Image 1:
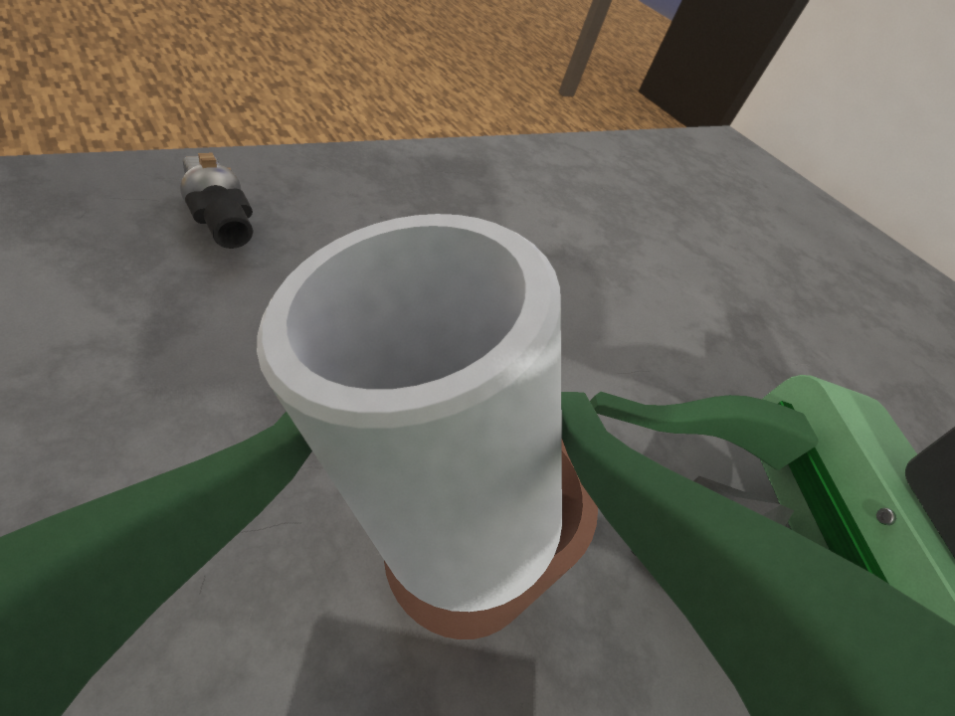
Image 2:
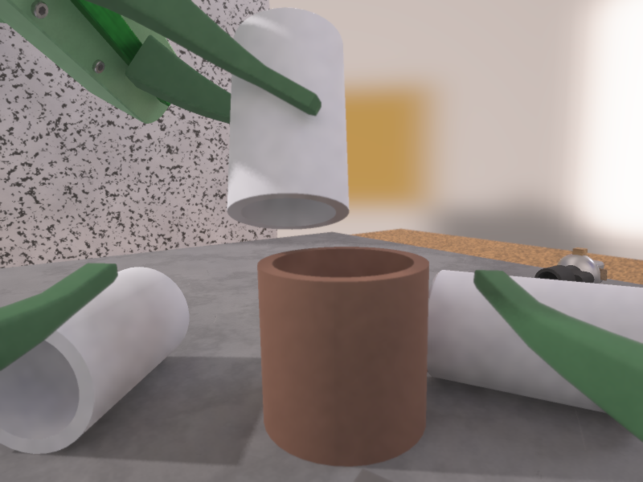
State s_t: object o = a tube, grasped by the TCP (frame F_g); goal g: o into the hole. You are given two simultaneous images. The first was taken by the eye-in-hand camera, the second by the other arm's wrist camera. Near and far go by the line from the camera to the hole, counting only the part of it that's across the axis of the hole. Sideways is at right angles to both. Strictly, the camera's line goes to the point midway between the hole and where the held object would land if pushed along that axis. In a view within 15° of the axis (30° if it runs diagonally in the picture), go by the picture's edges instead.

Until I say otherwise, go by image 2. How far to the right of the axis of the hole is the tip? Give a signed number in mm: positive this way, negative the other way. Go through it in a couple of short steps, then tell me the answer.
Tip at (288, 213), hole at (342, 260)
Gap along the axis ≈ 12.7 mm
Pushed straight in, it lands at (290, 253)
Its miss has a component of 52.2 px to the left
Scale that way ≈ 3.29 px/mm
Offset = 52.2 / 3.29 = 15.9 mm
Answer: -15.9

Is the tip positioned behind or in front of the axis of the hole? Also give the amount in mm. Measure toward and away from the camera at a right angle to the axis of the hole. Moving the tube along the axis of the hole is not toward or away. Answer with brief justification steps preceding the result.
Image 2: tip at (288, 213), hole at (342, 260)
Image 1: tip at (470, 514), hole at (507, 483)
Let g be the gap along the axis, d the offset away from image 2's camera, and s the offset to the right in image 2
s ≈ -15.9 mm
In image 2 it looks 14.9 mm out along the axis: 0.98 g + 0.2 d + 0.01 s = 14.9
In image 1 it looks -2.9 mm across the axis (right is positive): -0.86 d - 0.52 s = -2.9
Solving: g = 12.7 mm, d = 13.0 mm
Answer: behind, 13.0 mm

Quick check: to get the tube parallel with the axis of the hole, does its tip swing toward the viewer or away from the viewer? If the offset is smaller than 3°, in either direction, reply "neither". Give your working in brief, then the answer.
If it were straight, the tube would be seen about 85° from end-on
It's seen about 107° from end-on
Its rear end leans 107 - 85 = 22° away from the viewer, so its tip points toward the viewer
Answer: away

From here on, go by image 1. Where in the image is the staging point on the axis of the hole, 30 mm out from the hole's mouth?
(551, 415)

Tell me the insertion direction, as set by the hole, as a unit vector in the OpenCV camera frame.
[-0.27, 0.65, 0.72]

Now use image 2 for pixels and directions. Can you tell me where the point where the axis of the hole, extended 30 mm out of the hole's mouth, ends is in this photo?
(341, 155)

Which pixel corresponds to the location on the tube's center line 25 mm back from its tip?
(288, 140)

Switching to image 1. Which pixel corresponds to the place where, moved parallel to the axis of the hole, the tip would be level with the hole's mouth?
(455, 539)

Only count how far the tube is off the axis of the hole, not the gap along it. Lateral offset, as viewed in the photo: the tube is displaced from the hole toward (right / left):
Left

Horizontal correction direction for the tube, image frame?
right
